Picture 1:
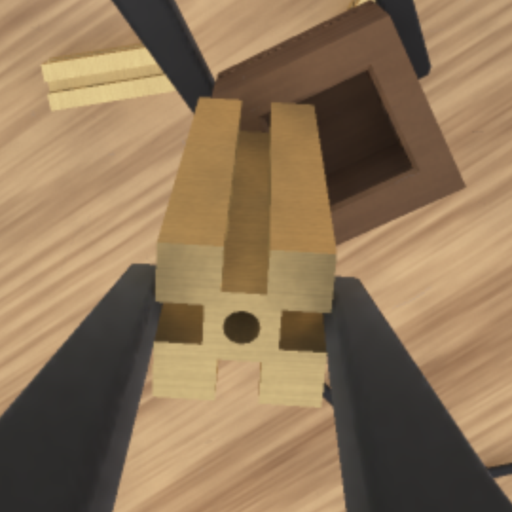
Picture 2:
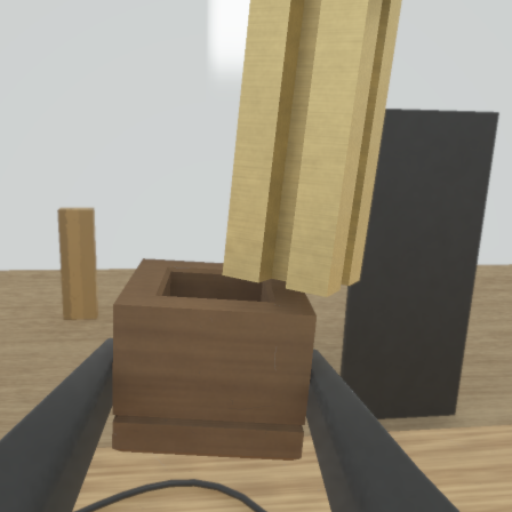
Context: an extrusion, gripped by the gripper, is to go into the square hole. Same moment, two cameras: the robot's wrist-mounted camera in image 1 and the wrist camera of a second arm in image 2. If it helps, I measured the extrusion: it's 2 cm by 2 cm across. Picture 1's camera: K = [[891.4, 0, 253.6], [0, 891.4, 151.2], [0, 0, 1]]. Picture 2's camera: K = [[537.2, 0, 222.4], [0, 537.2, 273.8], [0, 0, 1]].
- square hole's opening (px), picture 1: [339, 144]
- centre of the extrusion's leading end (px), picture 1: [253, 155]
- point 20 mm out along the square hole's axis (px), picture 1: [350, 177]
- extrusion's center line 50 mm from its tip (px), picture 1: [244, 287]
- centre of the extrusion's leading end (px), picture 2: [293, 277]
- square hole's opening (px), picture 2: [216, 282]
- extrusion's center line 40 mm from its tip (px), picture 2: [321, 56]
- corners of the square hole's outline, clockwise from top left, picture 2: [171, 267], [263, 273], [271, 300], [160, 294]
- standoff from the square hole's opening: 3.5 mm
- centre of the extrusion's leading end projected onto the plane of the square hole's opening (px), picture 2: [291, 295]
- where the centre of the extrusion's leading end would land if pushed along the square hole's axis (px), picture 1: [253, 150]
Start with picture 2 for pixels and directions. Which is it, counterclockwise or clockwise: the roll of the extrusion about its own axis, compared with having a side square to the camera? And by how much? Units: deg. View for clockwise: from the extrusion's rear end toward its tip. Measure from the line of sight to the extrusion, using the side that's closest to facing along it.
clockwise, 21°
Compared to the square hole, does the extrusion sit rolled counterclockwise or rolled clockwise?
clockwise
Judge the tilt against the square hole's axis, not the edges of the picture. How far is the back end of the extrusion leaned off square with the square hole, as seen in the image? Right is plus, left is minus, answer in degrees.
2°
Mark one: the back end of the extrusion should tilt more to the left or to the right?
left
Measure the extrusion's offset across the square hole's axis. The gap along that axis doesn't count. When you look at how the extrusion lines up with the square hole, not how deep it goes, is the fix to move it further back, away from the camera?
Yes
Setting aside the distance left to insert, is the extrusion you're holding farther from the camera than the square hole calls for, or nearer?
Nearer
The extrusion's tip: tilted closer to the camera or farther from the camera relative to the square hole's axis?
closer
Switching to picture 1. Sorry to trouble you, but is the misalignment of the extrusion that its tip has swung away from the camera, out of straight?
No
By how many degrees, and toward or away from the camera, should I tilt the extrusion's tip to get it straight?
3 degrees, away from the camera.
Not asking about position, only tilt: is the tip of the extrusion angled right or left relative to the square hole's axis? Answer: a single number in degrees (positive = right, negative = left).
1
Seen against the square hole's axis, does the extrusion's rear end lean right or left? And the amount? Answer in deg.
left, 1°
